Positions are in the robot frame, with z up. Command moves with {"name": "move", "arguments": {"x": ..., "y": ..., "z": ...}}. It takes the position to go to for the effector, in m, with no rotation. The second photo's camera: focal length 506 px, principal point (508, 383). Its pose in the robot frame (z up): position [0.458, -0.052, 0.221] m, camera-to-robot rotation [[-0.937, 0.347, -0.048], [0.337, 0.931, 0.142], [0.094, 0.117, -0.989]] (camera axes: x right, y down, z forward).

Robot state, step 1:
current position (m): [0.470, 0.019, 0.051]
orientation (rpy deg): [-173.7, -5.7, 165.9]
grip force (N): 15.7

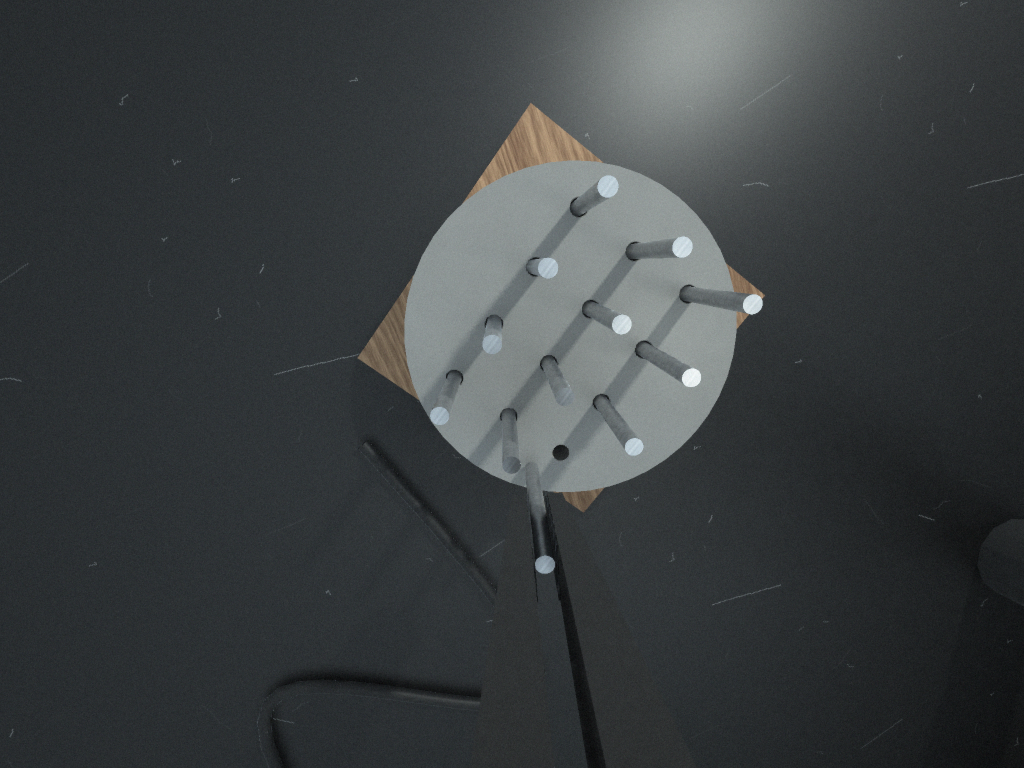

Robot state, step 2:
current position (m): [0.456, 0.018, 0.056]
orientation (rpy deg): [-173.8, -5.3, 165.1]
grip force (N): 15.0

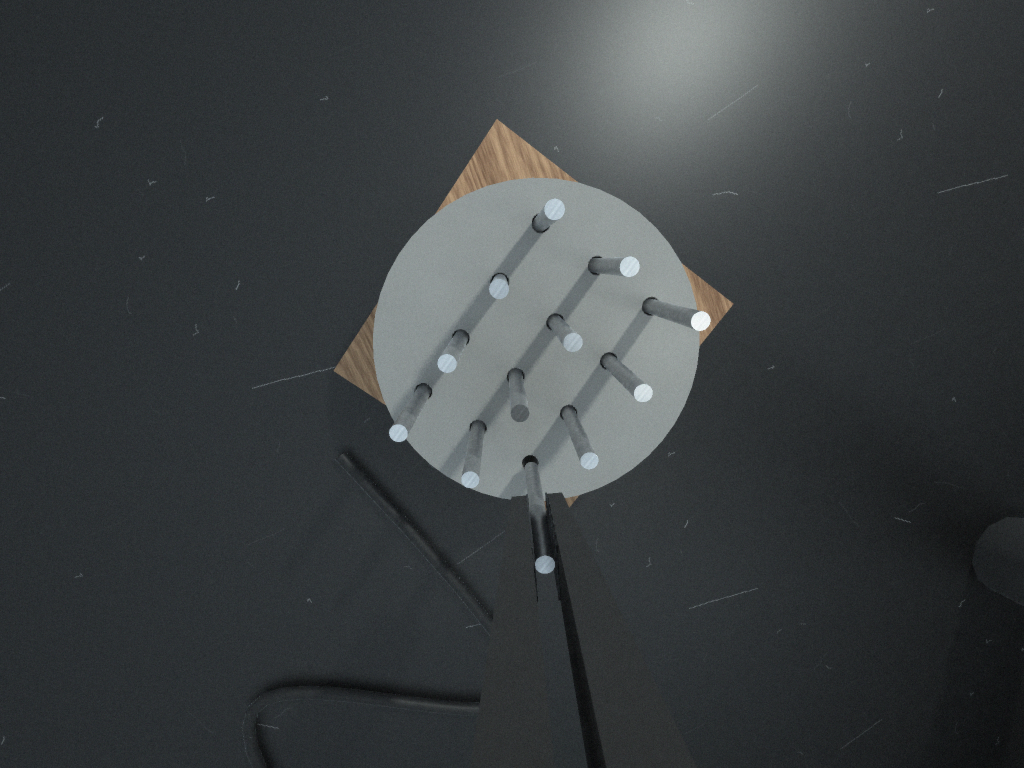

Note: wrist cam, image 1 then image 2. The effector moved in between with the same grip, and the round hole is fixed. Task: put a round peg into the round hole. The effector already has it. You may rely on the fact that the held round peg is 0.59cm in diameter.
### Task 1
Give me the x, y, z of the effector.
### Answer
[0.456, 0.018, 0.056]

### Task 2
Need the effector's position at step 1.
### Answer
[0.470, 0.019, 0.051]

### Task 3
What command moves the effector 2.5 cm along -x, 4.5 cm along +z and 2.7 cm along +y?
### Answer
{"name": "move", "arguments": {"x": 0.431, "y": 0.045, "z": 0.101}}
